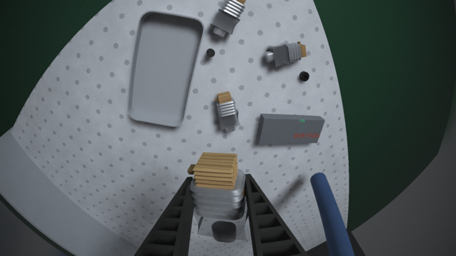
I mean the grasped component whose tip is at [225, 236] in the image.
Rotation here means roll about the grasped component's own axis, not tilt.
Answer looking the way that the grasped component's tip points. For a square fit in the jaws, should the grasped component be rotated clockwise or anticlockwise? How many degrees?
anticlockwise, 11.8°
